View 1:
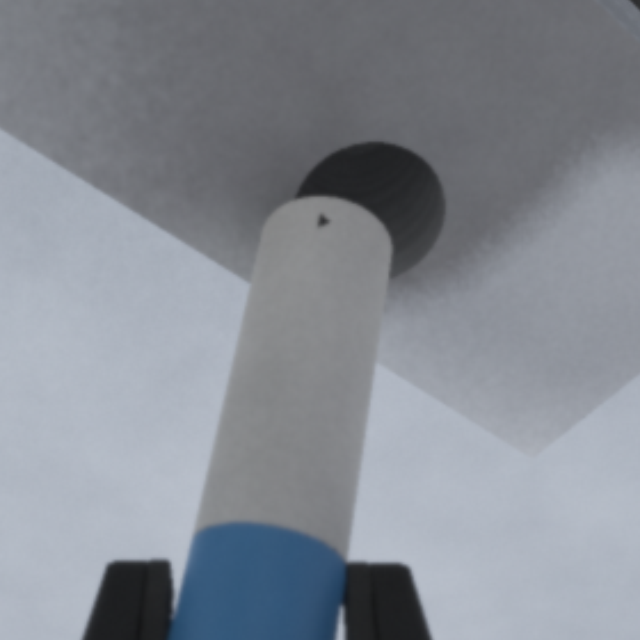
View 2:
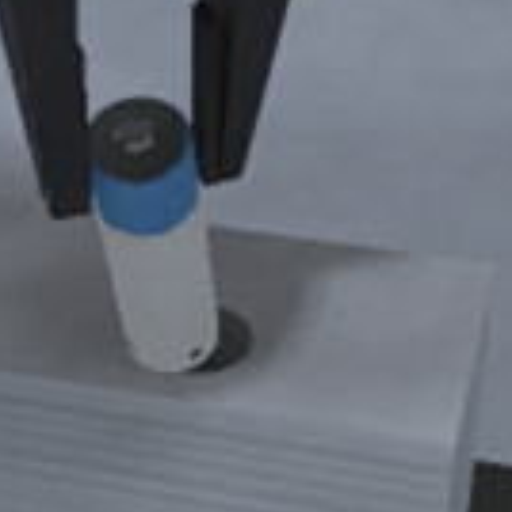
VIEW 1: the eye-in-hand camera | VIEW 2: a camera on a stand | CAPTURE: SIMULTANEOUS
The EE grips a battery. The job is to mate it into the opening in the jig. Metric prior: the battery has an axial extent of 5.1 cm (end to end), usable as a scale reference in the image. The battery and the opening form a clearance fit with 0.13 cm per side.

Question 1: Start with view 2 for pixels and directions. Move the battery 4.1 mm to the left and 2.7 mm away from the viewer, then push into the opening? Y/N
No. That move goes the wrong way. Swing the battery's rear end 4° to the right and 19° away from the viewer, pivoting on its tip. Shift the battery 4.1 mm to the right and 2.7 mm away from the viewer. Then slide it straight in.
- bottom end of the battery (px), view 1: (326,244)
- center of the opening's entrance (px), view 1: (368,217)
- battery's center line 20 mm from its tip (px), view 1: (298,394)
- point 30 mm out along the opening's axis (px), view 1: (394,385)
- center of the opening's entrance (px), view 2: (198,338)
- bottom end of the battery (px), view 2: (172,333)
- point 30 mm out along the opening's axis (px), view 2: (193,181)
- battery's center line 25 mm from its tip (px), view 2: (156,244)
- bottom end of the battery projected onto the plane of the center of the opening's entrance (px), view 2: (173,350)
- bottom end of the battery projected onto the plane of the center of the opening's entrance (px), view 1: (325,227)

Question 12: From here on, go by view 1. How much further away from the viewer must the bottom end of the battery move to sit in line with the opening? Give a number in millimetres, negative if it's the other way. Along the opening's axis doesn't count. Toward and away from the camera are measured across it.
-0.4
